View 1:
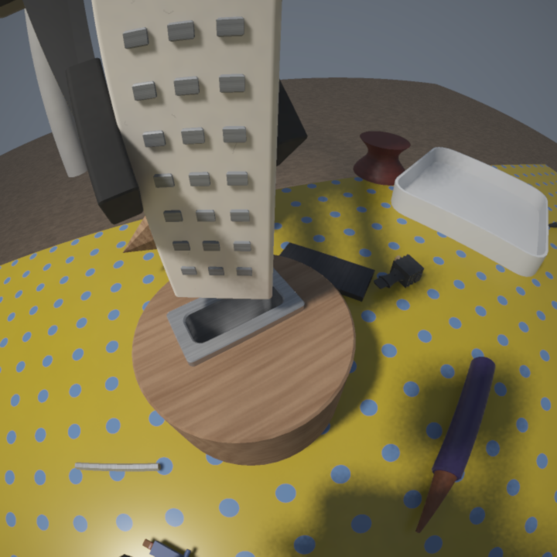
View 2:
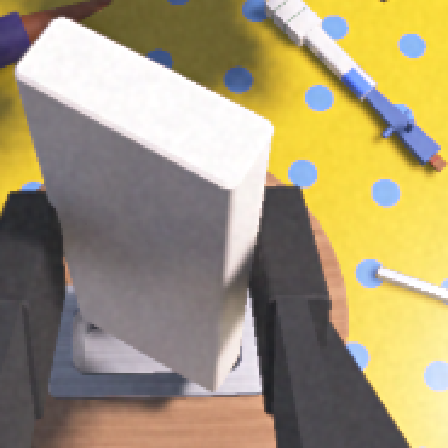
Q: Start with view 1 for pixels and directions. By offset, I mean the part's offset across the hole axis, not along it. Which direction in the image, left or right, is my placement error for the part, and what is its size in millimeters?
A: Left, 1.8 mm
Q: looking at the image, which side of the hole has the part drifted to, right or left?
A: left
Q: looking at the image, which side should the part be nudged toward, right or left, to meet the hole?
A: right
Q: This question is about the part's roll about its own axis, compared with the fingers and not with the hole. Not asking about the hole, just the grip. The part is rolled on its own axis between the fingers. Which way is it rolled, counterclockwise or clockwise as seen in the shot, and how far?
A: Clockwise, 31.9°
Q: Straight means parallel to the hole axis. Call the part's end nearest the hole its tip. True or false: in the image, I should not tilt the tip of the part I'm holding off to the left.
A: True
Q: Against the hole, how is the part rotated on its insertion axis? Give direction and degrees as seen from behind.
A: Clockwise 31.9°
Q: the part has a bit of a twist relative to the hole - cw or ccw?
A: cw
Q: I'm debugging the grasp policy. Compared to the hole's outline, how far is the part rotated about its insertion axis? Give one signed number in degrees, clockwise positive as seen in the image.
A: 31.9°
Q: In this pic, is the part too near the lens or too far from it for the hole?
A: Too far
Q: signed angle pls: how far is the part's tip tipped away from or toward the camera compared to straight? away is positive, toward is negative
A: +7.5°
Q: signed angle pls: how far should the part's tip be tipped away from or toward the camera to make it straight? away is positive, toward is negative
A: -7.5°
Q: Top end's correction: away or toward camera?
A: away
